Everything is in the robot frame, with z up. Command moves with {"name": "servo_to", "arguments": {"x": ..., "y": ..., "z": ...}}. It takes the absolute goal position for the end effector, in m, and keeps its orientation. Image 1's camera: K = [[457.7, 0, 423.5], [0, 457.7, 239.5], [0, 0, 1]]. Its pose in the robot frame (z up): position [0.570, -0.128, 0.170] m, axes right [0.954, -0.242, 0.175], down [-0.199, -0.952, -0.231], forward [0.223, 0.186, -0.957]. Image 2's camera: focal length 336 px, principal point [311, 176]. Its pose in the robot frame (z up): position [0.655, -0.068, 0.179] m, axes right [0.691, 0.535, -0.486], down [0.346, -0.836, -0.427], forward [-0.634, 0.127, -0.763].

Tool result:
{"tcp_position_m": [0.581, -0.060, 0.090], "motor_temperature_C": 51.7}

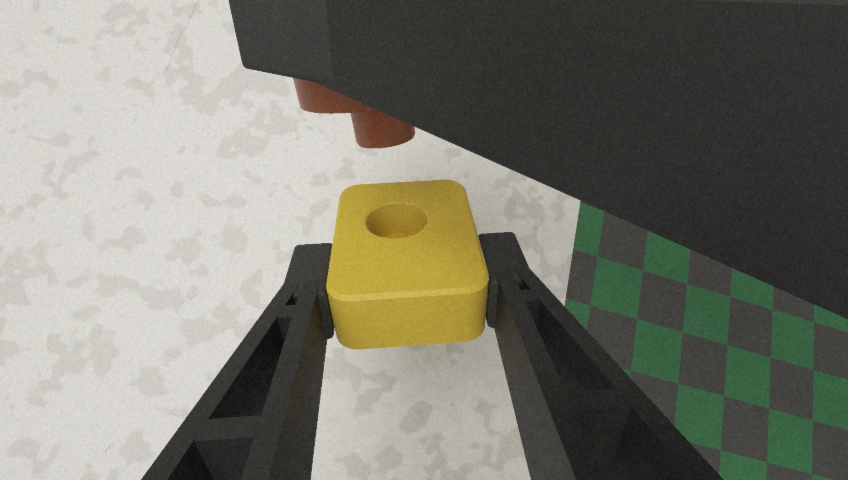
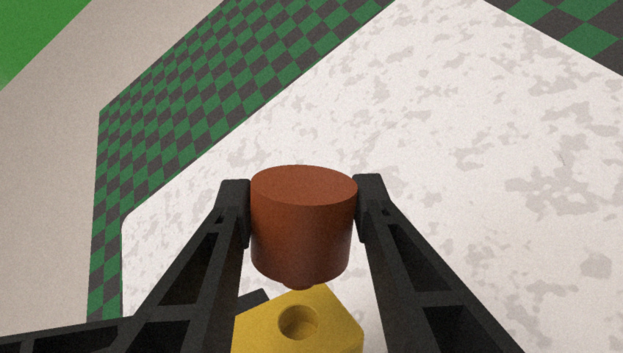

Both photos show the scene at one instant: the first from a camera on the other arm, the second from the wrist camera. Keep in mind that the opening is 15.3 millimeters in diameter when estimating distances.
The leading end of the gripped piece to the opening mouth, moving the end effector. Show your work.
Now at [0.581, -0.060, 0.090]
Move by [0.001, -0.015, -0.015]
x: 0.581 + 0.001 = 0.582
y: -0.060 - 0.015 = -0.075
z: 0.090 - 0.015 = 0.075
Final answer: {"name": "servo_to", "arguments": {"x": 0.582, "y": -0.075, "z": 0.075}}
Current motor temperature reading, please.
51.7 C
